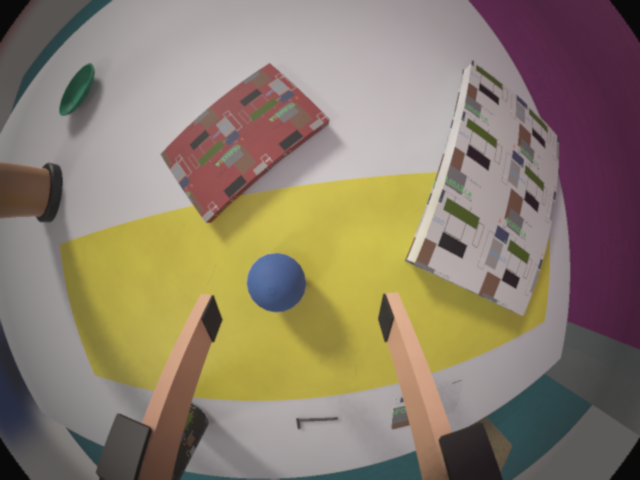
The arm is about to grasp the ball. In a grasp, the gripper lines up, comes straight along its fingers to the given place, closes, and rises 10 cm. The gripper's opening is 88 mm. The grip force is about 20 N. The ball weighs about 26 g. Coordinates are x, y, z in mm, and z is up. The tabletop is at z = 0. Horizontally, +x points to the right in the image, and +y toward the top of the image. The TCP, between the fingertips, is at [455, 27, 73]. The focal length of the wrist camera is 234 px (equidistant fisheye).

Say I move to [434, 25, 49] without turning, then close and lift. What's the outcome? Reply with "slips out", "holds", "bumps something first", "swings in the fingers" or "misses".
misses
